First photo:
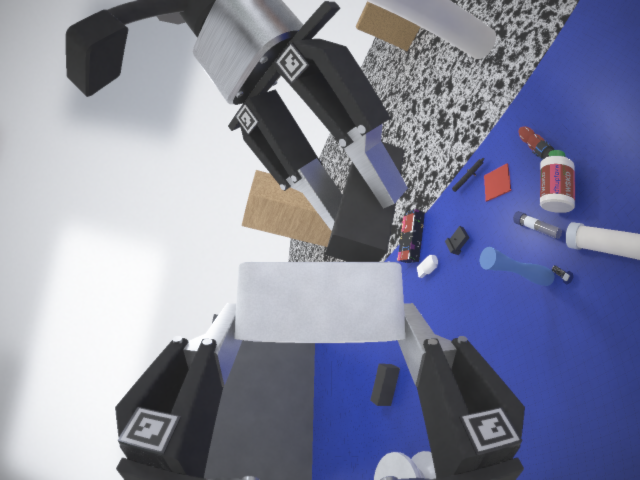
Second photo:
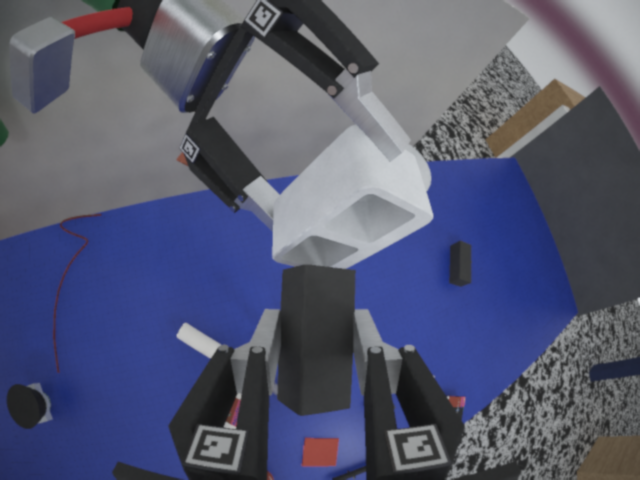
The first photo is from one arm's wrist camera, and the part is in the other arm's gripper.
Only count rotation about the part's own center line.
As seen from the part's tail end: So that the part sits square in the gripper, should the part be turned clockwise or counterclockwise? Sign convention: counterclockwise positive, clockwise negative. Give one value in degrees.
29
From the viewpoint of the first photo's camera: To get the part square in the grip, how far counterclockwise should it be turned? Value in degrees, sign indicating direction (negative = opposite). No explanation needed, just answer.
-29
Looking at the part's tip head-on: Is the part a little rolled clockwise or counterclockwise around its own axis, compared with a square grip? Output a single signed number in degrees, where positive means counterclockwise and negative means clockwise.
29
